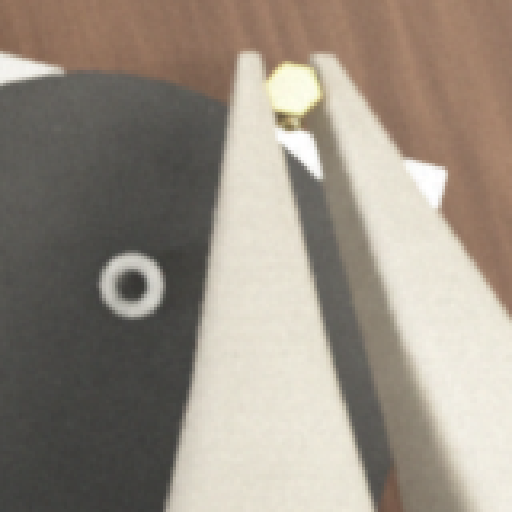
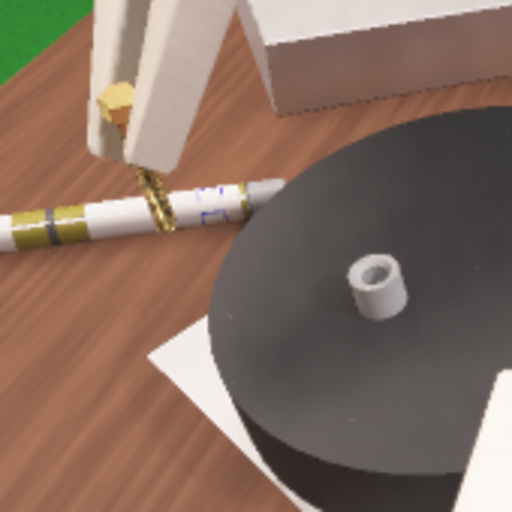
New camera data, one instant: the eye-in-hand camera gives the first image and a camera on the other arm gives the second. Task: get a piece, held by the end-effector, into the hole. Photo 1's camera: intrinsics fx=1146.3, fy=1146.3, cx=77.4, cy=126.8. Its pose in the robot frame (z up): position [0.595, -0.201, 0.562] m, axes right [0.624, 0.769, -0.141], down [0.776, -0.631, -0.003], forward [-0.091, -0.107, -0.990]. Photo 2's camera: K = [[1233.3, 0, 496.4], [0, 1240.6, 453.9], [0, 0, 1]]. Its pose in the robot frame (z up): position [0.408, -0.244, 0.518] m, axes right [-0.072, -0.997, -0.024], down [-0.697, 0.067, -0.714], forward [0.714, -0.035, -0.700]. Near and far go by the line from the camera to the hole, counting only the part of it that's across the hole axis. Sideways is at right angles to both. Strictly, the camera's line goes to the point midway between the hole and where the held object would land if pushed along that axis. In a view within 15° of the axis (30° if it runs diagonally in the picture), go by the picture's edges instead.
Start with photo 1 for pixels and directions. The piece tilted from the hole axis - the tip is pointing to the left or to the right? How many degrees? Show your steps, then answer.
Tip at (289, 121)
20 mm back along its center line: (291, 99)
If it were straight, that would be at (303, 93)
The difference has a component of 11.6 px to the left
At about 7.96 px/mm, that's 11.6 / 7.96 = 1.5 mm
Its tail end leans asin(1.5 / 20) = 4° that way, so its tip points to the right
Final answer: 4 degrees right
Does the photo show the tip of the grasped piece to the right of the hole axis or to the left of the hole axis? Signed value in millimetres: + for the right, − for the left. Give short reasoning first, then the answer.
Tip at (289, 121), hole at (132, 285)
Gap along the axis ≈ 21.7 mm
Pushed straight in, it lands at (277, 145)
Its miss has a component of 148.5 px to the right
Scale that way ≈ 6.2 px/mm
Offset = 148.5 / 6.2 = 24.0 mm
Final answer: 24.0
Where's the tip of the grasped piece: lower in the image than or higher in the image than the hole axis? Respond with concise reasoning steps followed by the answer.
Tip at (289, 121), hole at (132, 285)
Gap along the axis ≈ 21.7 mm
Pushed straight in, it lands at (277, 145)
Its miss has a component of 138.2 px toward the top of the picture
Scale that way ≈ 6.15 px/mm
Offset = 138.2 / 6.15 = 22.5 mm
Final answer: Higher
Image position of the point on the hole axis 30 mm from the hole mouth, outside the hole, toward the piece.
(121, 276)
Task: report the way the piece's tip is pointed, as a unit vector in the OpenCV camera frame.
[0.17, 0.14, 0.98]
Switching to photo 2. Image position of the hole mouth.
(373, 272)
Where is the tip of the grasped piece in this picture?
(167, 225)
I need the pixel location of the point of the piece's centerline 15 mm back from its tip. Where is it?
(141, 158)
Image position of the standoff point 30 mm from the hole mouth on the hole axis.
(332, 144)
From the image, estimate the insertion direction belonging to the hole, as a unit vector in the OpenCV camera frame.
[0.16, 0.62, 0.77]
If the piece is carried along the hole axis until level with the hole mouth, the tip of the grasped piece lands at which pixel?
(207, 312)
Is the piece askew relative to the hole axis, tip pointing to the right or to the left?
Left
